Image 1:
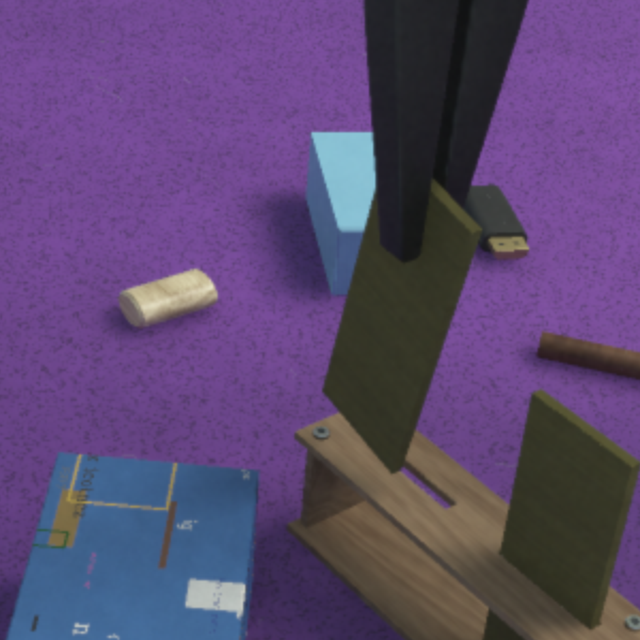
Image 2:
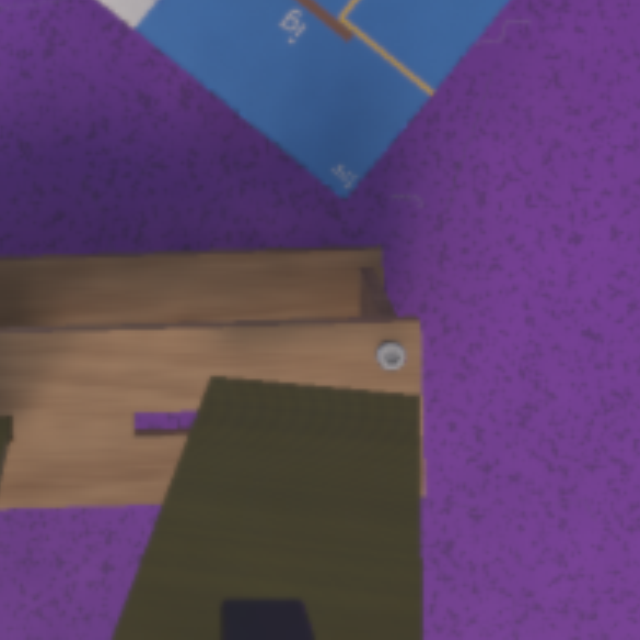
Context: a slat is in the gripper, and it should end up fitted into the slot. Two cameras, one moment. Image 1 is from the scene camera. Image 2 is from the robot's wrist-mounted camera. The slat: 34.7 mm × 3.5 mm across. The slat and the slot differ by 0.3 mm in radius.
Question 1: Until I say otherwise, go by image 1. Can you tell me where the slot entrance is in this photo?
(410, 471)
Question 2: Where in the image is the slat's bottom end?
(361, 430)
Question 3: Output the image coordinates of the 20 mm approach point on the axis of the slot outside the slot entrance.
(418, 417)
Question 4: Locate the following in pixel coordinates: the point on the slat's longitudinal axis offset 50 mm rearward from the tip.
(397, 307)
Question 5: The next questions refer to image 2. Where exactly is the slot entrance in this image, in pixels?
(234, 422)
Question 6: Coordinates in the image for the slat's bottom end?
(313, 395)
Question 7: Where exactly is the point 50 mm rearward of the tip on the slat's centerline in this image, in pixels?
(283, 561)
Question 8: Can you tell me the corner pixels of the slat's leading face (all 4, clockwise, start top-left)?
(210, 374), (420, 394), (420, 415), (210, 395)
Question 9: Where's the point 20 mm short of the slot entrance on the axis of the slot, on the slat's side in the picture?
(243, 482)
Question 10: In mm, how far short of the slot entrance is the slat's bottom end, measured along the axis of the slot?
11 mm
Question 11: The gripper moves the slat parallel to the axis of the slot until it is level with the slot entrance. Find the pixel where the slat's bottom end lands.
(305, 366)
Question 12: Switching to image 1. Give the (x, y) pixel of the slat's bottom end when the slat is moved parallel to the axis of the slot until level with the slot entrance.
(357, 459)
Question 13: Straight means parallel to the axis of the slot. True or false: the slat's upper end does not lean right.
false
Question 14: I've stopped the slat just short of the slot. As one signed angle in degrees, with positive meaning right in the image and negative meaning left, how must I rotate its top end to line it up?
-6.9°
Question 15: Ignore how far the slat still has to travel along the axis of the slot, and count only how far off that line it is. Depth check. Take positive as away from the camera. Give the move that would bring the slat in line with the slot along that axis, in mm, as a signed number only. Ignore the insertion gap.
-2
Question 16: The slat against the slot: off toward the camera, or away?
away
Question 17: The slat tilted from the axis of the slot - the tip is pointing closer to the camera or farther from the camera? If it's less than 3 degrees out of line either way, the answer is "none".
Farther
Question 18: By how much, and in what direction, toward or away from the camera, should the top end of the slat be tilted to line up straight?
9.4° away from the camera
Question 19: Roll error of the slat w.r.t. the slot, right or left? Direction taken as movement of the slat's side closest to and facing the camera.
Left
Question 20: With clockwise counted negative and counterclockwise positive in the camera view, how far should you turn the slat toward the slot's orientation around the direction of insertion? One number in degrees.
+2.0°
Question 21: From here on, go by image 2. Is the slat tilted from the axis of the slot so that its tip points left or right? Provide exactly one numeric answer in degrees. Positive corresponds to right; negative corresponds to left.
11.1
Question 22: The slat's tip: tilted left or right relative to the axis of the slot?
Right
